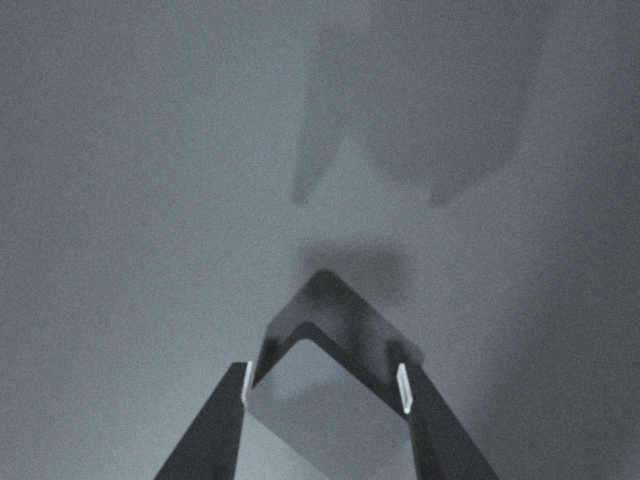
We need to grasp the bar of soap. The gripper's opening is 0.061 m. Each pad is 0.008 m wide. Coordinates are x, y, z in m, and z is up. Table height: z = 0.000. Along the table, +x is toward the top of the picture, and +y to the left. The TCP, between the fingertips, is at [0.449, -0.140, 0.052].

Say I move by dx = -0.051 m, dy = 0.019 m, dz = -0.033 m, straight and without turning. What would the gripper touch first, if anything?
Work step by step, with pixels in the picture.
Path of the gripper's tip: [325, 368] to [290, 425]
Height above the table: 0.052 m to 0.020 m
After 0.053 m, a finger hits the bar of soap at [355, 423].
Answer: The bar of soap
